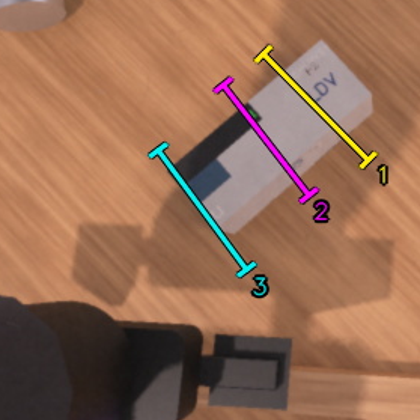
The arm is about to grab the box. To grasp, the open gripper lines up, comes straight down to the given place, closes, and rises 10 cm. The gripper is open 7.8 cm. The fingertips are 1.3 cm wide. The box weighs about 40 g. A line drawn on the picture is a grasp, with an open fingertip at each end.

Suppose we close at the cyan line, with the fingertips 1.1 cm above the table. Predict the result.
It's held firmly, and lifts cleanly.
